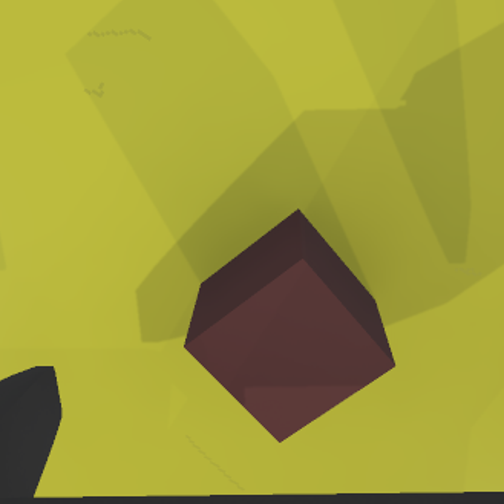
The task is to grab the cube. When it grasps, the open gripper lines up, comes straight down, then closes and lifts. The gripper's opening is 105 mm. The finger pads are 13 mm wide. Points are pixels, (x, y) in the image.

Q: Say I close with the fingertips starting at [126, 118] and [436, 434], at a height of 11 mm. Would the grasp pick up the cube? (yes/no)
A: yes
